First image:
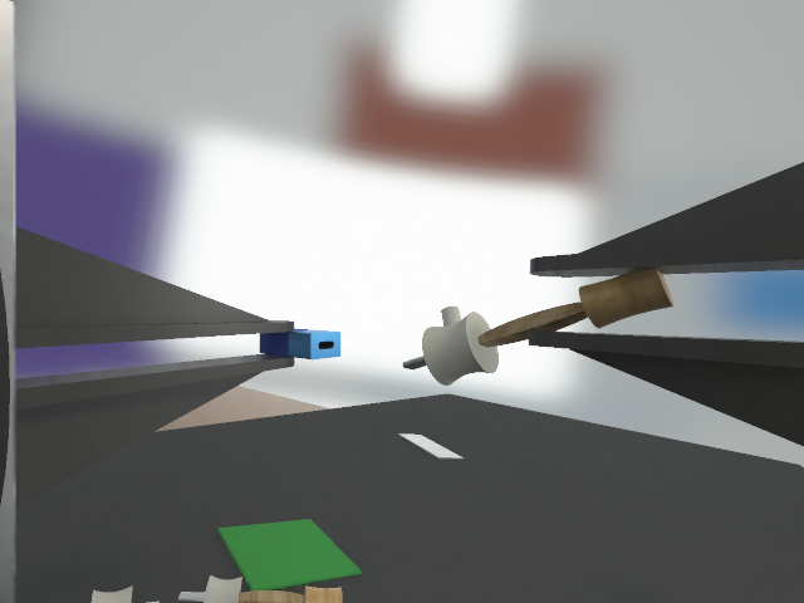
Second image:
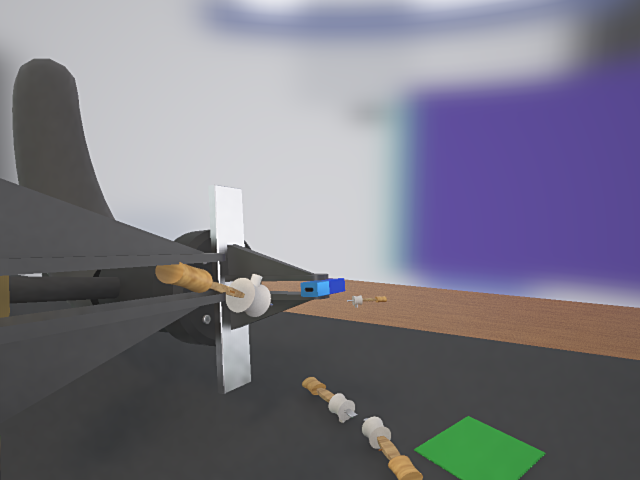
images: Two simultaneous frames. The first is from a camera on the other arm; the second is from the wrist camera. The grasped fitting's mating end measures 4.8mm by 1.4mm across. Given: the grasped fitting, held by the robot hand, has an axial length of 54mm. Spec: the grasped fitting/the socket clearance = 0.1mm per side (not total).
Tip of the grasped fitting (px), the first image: (408, 366)
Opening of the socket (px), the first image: (326, 345)
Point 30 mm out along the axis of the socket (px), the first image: (412, 353)
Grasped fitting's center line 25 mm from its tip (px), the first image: (508, 333)
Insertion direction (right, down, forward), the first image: [-0.75, 0.00, 0.67]
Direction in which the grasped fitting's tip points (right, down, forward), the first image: [-0.80, 0.33, 0.50]
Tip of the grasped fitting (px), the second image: (268, 304)
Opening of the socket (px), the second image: (309, 289)
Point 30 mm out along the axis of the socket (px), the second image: (264, 297)
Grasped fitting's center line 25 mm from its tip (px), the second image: (230, 291)
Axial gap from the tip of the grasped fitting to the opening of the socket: 28.5 mm
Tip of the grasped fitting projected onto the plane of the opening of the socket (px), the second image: (309, 296)
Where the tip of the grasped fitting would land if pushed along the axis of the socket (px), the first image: (327, 356)

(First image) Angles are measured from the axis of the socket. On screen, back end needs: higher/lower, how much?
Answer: Lower, 20.2°

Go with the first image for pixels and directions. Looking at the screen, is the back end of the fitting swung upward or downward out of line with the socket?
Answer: upward

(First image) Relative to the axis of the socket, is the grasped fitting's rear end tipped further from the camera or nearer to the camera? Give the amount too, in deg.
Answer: 6.4° further

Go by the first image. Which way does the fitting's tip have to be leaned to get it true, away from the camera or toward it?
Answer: Away

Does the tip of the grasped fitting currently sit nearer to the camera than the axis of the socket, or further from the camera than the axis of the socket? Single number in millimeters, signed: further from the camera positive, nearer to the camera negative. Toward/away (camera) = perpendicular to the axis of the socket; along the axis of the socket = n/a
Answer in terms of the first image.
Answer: 0.7

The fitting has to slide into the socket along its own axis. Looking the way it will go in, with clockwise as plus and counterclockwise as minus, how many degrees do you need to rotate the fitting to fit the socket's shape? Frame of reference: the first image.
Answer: -12.0°

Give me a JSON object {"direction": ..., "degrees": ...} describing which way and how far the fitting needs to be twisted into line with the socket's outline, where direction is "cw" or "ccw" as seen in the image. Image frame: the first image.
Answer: {"direction": "ccw", "degrees": 12.0}

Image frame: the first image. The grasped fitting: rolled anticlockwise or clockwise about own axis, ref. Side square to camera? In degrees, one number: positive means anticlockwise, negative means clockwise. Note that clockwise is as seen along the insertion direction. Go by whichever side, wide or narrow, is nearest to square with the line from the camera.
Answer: -16.6

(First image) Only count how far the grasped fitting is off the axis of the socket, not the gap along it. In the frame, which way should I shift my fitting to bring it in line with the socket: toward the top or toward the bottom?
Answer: top

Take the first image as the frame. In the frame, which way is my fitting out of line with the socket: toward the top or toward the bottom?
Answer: bottom

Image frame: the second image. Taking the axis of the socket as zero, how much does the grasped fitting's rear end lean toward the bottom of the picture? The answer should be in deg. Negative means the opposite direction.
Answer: -17.2
